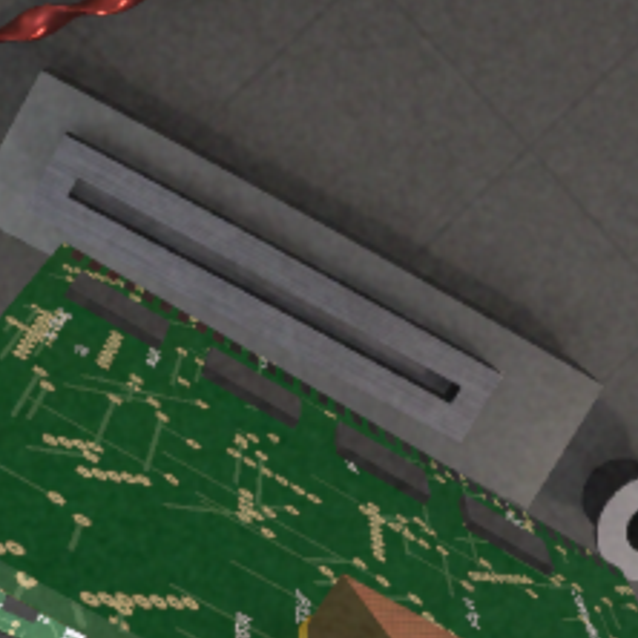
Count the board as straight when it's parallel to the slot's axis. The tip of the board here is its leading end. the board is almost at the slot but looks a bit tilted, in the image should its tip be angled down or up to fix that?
its tip should be angled down.
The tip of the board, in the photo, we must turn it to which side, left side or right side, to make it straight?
left
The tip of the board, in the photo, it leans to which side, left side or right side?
right
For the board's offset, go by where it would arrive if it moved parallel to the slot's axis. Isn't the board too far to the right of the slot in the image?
Yes
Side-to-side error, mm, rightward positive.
1.8 mm
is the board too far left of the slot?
no
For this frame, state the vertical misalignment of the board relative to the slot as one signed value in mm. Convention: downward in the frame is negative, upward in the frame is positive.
+3.0 mm
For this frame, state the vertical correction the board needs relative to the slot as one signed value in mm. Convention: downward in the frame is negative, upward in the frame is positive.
-3.0 mm
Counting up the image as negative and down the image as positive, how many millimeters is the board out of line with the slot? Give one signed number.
-3.0 mm
